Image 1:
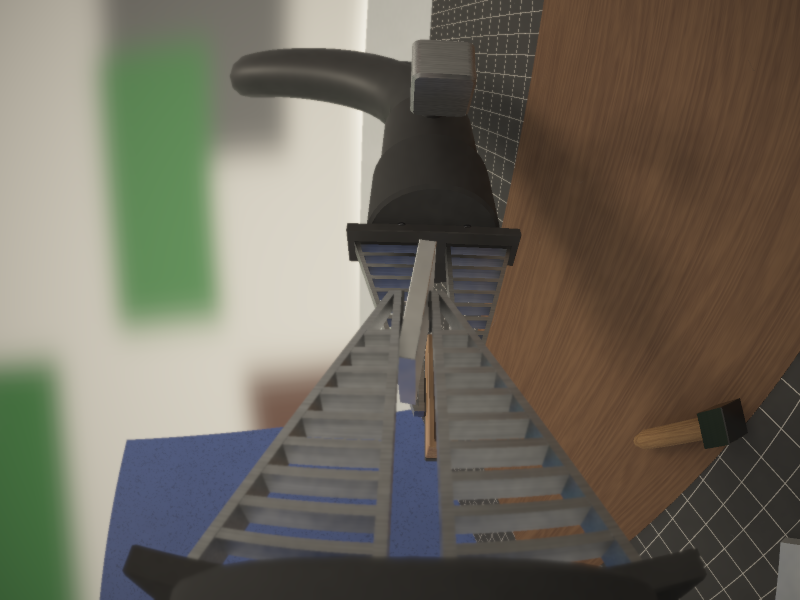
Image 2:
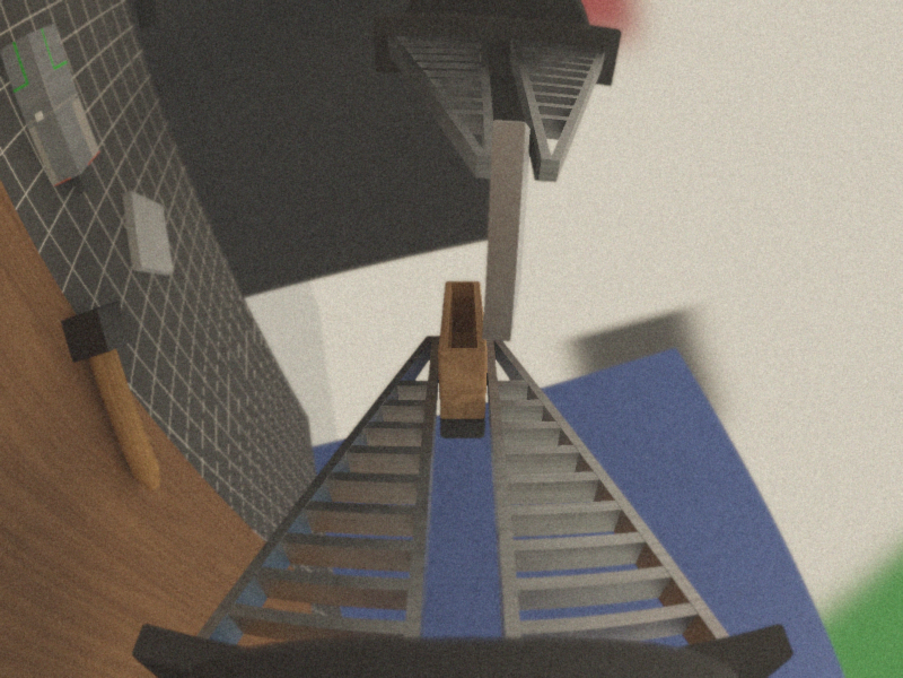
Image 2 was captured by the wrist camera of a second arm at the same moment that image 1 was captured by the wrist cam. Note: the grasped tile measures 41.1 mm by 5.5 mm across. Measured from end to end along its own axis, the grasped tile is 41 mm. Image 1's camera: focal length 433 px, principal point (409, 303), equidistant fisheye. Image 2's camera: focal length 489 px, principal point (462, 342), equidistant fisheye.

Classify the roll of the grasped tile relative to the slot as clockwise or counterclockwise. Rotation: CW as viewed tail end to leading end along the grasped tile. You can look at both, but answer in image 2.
Clockwise
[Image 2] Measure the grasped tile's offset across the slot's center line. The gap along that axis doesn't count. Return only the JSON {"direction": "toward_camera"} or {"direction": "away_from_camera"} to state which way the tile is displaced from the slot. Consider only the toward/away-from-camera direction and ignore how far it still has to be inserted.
{"direction": "toward_camera"}
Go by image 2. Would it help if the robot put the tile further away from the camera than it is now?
Yes
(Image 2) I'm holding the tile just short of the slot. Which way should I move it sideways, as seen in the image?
Left.
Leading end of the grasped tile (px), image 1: (417, 352)
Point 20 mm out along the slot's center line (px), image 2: (462, 234)
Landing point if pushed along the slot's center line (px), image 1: (416, 359)
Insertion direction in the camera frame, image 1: [-0.03, 0.56, 0.83]
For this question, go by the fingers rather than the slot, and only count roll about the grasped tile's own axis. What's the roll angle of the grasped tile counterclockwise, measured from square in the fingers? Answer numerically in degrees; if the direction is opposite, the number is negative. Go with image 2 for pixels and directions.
-9
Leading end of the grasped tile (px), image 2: (504, 306)
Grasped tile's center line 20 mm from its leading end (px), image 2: (510, 220)
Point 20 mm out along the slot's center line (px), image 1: (447, 364)
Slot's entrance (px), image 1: (442, 387)
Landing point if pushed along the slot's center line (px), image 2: (503, 329)
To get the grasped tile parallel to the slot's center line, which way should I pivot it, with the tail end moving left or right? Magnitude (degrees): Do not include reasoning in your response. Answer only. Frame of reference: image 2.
2° left
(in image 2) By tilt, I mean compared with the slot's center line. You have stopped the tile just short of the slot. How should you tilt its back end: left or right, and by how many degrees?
Left, 2°
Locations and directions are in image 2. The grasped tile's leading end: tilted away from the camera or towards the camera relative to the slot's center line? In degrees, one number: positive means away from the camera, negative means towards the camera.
-3
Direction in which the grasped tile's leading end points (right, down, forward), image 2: [-0.04, 0.92, 0.40]
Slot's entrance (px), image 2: (462, 310)
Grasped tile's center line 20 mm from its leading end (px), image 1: (417, 327)
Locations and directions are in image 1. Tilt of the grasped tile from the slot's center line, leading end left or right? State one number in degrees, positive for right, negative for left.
2
